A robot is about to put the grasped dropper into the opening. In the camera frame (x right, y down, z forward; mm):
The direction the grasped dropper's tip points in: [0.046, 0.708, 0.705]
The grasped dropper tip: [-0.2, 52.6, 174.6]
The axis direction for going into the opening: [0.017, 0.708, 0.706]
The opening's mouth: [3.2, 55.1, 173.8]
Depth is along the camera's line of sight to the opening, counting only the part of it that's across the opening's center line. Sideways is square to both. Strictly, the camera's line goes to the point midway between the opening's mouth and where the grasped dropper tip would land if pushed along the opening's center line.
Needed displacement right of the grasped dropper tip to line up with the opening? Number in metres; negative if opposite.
0.0033
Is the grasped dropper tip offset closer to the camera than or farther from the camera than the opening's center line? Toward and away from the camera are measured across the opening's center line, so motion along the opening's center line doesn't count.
farther
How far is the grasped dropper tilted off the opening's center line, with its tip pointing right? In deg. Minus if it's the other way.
2
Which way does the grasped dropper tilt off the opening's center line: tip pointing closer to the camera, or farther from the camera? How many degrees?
0°
